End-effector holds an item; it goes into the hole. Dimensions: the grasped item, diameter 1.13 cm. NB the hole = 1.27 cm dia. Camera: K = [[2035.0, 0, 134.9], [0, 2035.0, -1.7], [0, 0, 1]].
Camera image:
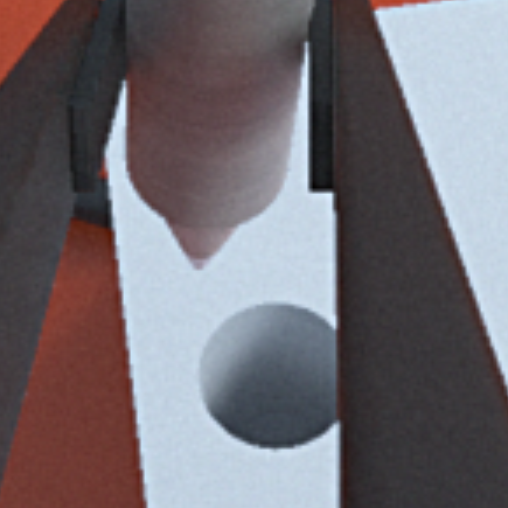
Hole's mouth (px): (276, 374)
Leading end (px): (198, 263)
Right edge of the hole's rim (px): (353, 367)
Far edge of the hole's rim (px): (268, 303)
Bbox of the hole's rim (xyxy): [198, 303, 354, 449]
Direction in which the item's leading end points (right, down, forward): [-0.01, 0.55, 0.84]
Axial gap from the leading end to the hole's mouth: 15 mm
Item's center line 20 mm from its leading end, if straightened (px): (182, 134)
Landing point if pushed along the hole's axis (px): (208, 345)
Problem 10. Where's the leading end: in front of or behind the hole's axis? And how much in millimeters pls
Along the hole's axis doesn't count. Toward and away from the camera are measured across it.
3 mm behind
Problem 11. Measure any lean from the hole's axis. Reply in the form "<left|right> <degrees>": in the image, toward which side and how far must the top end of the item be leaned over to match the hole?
left 5
